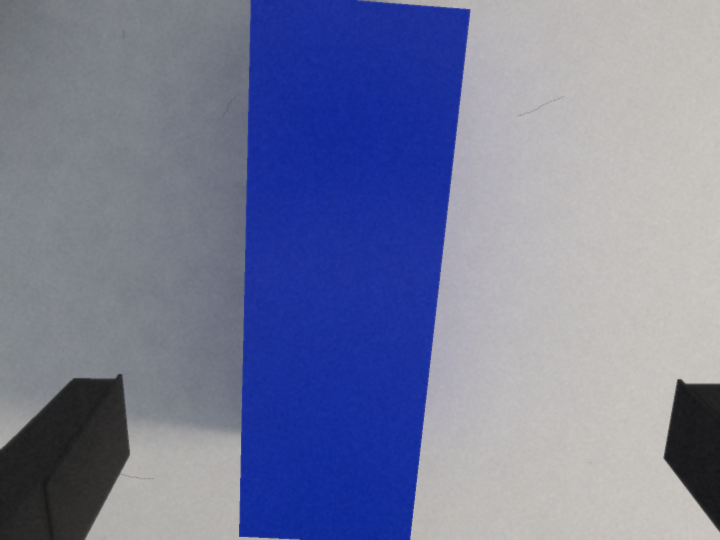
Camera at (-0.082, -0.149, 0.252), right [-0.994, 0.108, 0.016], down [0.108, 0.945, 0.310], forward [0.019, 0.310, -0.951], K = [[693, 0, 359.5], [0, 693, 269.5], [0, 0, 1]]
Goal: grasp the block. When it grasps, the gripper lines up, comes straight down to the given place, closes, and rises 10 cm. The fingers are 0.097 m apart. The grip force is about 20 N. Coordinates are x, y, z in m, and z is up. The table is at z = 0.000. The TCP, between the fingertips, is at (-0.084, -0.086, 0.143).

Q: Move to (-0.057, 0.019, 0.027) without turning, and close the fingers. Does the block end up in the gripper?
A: No
